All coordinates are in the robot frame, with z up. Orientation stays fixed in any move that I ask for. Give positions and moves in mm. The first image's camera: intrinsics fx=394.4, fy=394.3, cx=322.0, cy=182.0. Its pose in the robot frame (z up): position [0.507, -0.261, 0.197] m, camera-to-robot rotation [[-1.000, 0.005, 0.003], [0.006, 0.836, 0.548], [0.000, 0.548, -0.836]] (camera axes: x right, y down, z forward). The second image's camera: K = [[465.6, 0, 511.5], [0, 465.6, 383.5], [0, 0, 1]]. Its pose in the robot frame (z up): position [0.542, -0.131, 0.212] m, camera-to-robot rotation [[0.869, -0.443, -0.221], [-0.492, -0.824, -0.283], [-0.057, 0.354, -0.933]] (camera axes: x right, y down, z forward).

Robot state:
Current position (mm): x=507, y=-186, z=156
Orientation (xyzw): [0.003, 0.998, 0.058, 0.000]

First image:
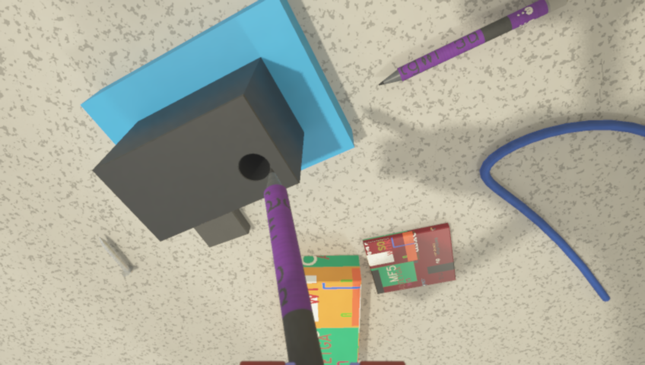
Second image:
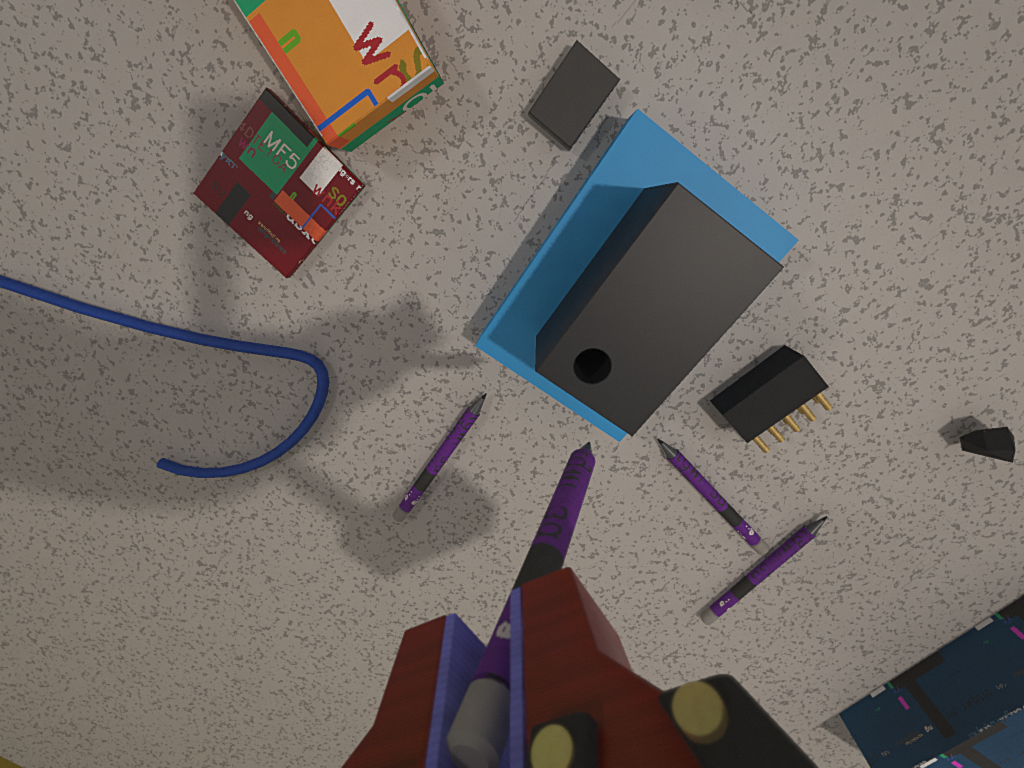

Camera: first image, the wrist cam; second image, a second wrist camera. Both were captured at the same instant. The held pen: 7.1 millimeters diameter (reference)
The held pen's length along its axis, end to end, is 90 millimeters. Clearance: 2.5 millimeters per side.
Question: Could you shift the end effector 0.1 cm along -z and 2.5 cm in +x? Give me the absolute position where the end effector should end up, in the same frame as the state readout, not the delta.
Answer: x=532, y=-186, z=155

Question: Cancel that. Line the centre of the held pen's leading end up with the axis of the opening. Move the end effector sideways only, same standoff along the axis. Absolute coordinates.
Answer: x=517, y=-173, z=156
